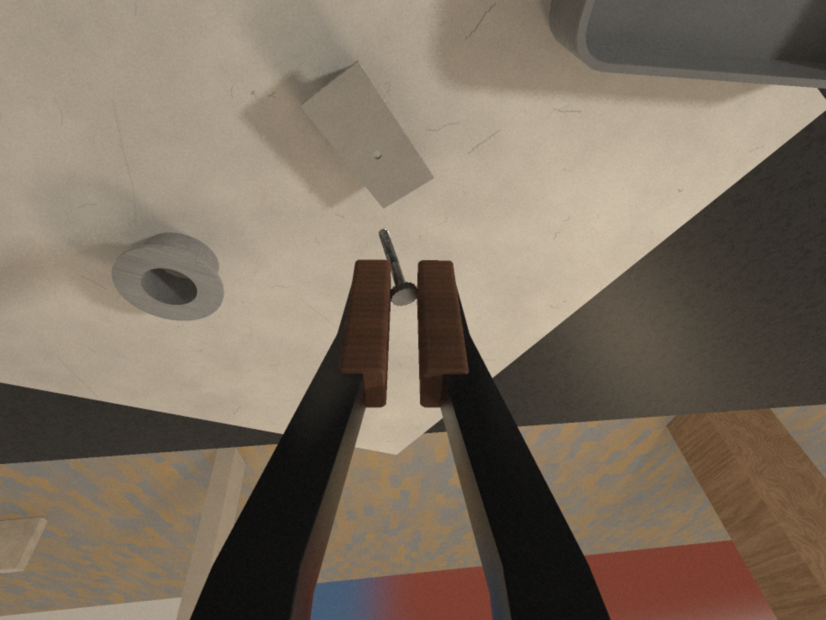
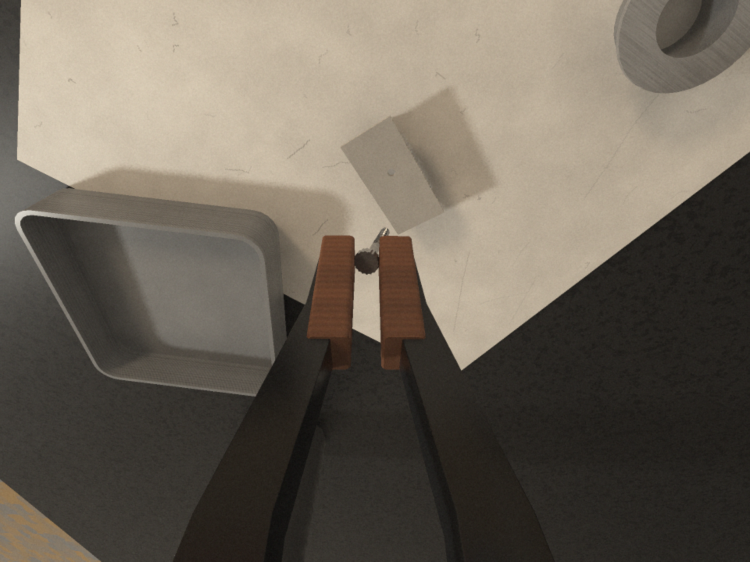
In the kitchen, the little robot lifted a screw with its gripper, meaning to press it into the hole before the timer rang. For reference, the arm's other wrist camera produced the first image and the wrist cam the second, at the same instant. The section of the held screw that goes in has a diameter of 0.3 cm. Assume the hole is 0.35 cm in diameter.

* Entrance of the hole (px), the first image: (376, 155)
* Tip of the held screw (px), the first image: (383, 232)
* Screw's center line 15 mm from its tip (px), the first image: (396, 271)
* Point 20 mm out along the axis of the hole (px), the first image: (379, 182)
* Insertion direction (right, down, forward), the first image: [-0.09, -0.71, 0.70]
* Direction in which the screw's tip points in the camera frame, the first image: [-0.27, -0.78, 0.56]
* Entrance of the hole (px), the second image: (391, 172)
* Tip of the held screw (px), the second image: (385, 231)
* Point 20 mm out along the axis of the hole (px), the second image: (389, 192)
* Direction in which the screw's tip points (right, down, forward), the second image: [0.25, -0.45, 0.85]
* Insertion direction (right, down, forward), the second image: [0.08, -0.60, 0.80]
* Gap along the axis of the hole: 49.0 mm
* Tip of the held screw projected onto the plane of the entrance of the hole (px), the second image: (391, 173)
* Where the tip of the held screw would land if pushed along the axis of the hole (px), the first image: (376, 153)

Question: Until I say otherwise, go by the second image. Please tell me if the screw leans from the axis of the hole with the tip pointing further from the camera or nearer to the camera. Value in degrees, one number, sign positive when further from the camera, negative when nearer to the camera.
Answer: 8

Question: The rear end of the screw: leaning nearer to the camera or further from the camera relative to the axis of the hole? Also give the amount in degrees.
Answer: 8 degrees nearer

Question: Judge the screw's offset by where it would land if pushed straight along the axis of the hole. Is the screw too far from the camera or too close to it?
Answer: Too far from the camera, by 0.6 mm.

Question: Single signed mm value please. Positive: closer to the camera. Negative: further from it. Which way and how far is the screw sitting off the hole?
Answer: -0.6

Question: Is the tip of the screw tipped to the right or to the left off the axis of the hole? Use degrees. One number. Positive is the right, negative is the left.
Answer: 11
